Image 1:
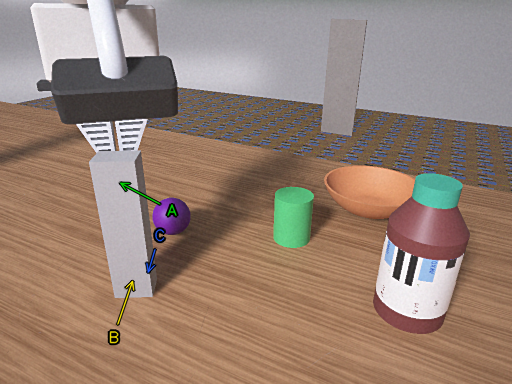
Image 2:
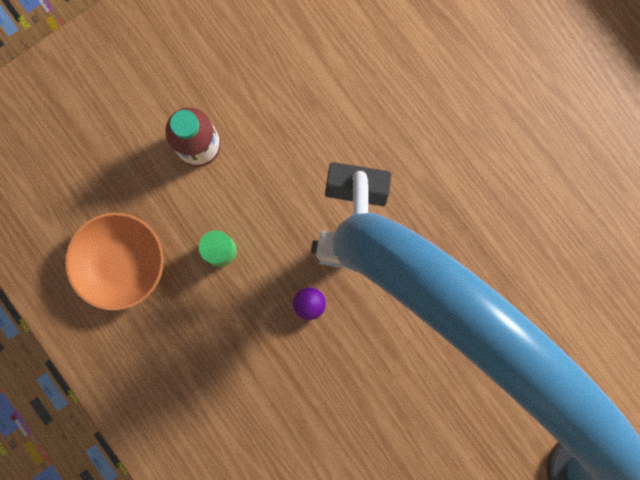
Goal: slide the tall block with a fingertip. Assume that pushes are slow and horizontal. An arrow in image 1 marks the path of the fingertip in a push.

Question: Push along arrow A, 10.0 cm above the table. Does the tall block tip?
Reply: Yes
